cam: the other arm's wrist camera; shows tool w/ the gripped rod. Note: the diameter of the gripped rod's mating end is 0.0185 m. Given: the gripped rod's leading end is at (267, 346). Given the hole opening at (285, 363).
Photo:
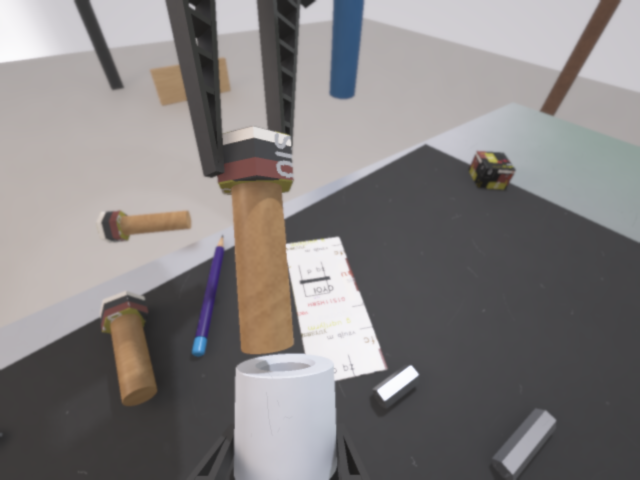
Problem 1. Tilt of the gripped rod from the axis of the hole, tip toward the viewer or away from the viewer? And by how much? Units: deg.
4° away

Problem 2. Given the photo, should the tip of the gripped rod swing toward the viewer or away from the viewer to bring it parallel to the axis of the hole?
Toward

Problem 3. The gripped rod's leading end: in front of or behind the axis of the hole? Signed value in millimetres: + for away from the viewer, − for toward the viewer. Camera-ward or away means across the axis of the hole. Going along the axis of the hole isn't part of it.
-6

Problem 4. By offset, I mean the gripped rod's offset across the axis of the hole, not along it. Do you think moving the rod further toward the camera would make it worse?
Yes

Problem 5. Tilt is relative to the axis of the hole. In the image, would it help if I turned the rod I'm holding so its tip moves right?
No

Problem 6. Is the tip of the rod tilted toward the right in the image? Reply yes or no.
yes

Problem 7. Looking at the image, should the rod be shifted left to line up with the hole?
No

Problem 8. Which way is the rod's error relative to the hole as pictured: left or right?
Left
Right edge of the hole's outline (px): (311, 362)
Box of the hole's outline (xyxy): [259, 358, 311, 370]
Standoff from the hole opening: 8 mm
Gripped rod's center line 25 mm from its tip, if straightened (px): (268, 276)
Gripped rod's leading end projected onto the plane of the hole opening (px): (267, 368)
